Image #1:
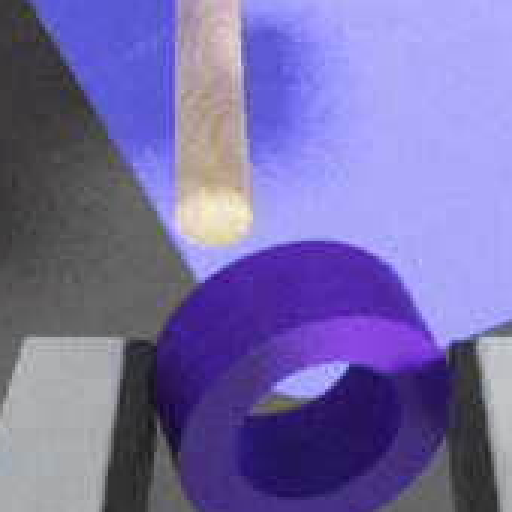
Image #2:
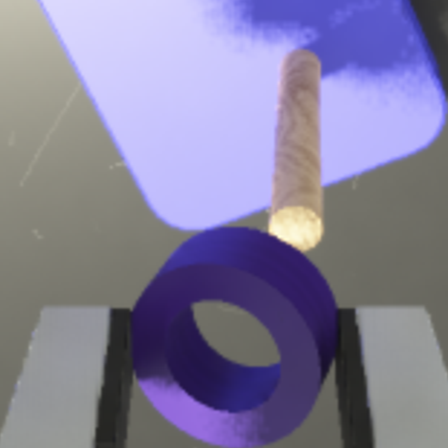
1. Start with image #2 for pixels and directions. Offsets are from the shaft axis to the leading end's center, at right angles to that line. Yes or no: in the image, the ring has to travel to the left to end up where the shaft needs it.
No
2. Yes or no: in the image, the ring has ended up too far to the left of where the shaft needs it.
Yes
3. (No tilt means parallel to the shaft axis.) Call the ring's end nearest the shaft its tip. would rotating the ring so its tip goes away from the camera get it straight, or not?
no
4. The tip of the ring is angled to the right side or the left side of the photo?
It is angled to the right side.
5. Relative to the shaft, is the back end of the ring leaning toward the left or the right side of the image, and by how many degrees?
Toward the left side, 15 degrees
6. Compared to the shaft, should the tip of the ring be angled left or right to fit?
Left.
